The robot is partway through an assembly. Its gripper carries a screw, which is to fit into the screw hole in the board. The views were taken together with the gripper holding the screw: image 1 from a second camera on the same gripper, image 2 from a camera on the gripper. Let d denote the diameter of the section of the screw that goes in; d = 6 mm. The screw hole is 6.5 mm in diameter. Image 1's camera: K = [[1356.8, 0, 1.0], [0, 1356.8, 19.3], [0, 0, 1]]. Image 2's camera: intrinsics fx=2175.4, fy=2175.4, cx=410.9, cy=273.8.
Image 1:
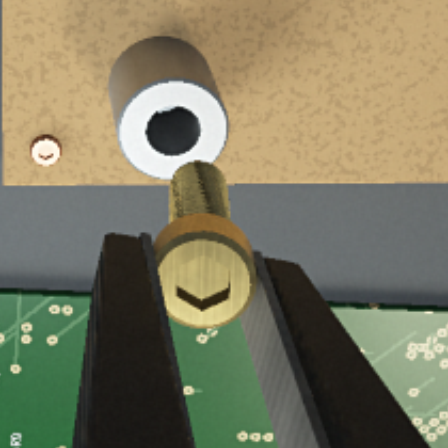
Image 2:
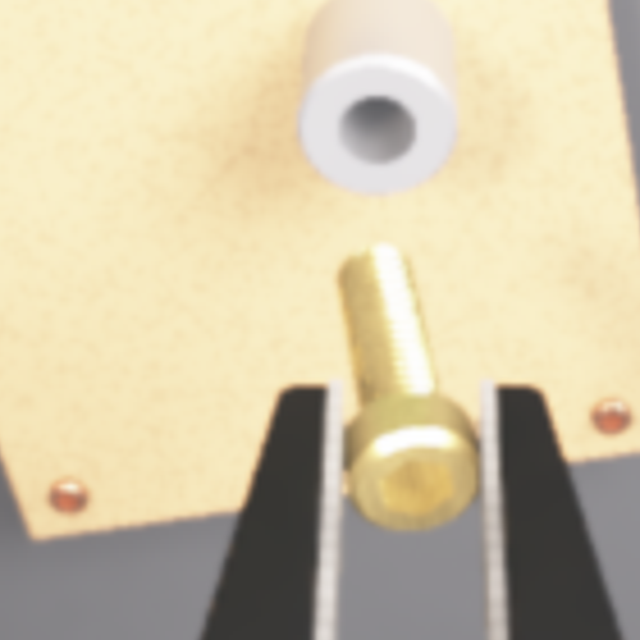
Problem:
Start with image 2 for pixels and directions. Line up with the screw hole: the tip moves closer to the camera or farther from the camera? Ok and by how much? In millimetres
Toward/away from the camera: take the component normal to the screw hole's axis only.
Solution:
closer, 2.0 mm
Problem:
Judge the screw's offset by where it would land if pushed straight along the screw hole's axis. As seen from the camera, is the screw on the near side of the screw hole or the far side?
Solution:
far
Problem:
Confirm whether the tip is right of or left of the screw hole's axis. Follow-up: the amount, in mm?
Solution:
right, 0.1 mm
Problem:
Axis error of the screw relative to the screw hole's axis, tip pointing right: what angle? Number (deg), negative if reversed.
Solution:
-8
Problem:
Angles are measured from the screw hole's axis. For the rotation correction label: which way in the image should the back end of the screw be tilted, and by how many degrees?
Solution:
Left, 8°
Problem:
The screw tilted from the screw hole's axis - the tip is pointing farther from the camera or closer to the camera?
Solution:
closer
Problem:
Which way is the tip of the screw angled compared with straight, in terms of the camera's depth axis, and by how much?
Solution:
Toward the camera, 4°
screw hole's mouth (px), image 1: [173, 131]
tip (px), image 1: [198, 185]
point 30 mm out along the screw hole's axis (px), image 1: [210, 262]
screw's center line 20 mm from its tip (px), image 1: [202, 267]
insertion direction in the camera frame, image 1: [0.00, -0.34, 0.94]
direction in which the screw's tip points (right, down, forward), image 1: [0.12, -0.25, 0.96]
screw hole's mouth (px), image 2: [377, 130]
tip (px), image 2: [374, 275]
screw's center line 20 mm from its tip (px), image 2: [410, 455]
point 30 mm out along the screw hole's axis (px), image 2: [371, 347]
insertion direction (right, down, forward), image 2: [0.00, -0.56, 0.83]
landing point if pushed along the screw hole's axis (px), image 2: [377, 151]
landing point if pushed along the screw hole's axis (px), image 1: [177, 115]
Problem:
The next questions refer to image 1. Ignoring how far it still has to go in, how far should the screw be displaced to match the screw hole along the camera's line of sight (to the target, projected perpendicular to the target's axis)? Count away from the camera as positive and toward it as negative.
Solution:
+1.8 mm
